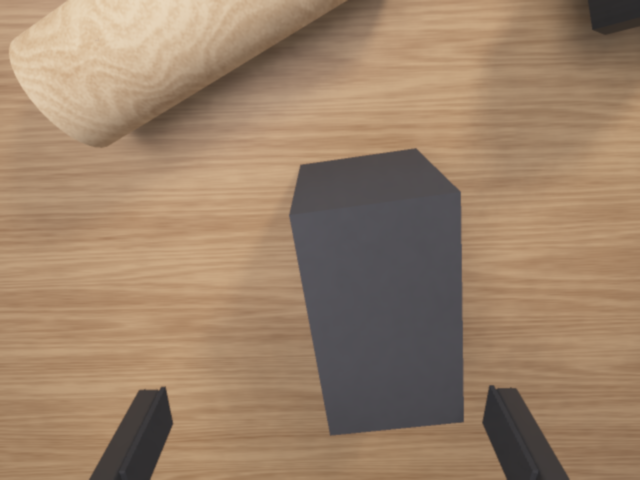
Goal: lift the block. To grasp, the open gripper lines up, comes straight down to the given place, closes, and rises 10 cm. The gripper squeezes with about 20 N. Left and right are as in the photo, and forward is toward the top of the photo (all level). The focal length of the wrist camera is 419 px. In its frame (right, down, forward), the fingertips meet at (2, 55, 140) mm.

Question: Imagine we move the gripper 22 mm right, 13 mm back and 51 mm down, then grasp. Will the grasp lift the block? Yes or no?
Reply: Yes

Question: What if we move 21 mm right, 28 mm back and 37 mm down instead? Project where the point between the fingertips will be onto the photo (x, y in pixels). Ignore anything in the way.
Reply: (372, 388)

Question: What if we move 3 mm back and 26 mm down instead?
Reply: (326, 359)
